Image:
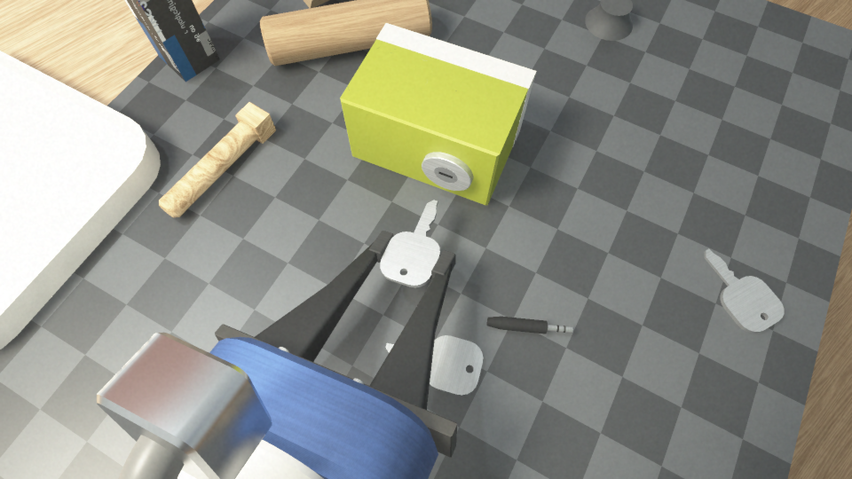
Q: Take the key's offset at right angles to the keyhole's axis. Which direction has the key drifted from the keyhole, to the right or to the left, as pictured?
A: It has drifted to the right.
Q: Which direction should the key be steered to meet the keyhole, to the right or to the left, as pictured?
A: It should be steered to the left.
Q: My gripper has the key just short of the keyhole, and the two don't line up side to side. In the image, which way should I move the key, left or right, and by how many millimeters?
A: Left, 1.3 mm
